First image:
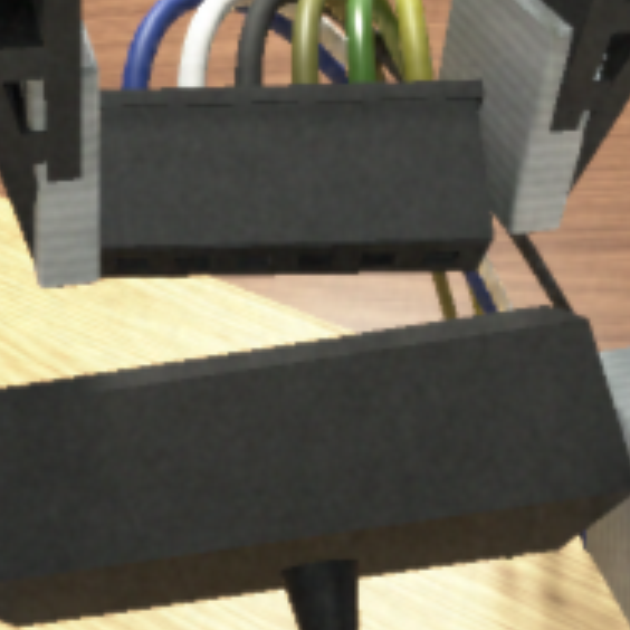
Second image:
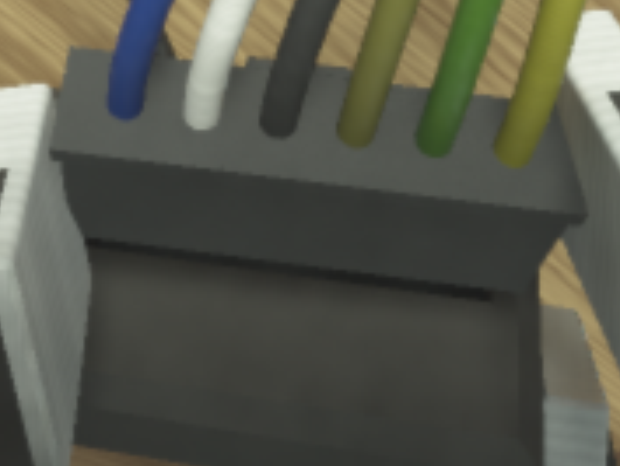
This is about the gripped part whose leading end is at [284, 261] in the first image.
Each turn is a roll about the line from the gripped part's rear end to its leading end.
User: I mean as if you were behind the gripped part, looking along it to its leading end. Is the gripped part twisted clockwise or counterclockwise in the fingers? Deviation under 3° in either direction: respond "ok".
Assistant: Clockwise

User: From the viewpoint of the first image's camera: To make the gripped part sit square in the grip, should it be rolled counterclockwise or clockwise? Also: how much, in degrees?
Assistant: Clockwise, 11°

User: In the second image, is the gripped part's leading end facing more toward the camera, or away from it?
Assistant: Away
